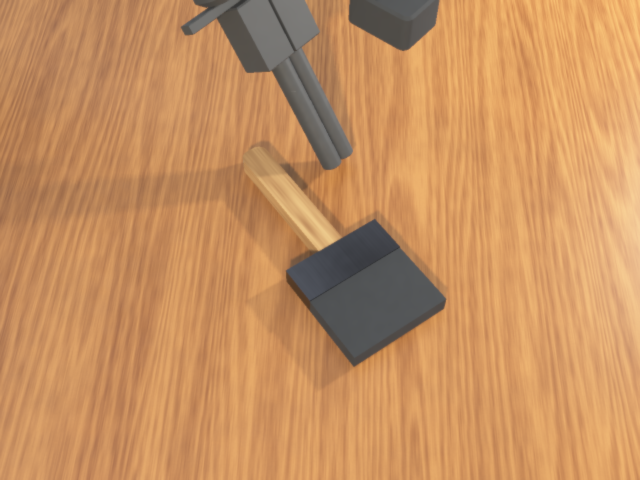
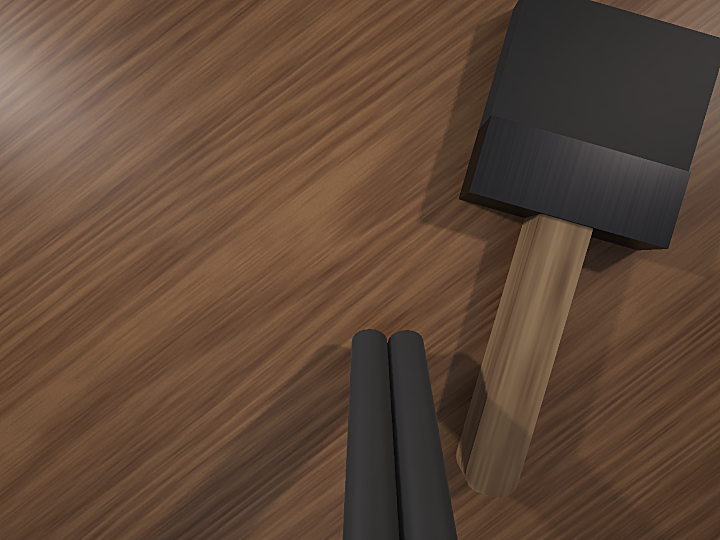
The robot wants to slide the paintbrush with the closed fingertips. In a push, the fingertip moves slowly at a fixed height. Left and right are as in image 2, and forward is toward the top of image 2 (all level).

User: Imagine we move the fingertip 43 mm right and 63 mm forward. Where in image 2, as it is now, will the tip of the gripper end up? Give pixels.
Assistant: (514, 158)

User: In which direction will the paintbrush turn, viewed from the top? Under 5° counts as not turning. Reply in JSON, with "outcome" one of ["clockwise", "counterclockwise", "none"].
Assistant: {"outcome": "clockwise"}

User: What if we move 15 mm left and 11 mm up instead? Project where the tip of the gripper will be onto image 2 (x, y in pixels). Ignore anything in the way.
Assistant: (342, 351)

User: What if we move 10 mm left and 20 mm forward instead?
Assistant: (356, 284)
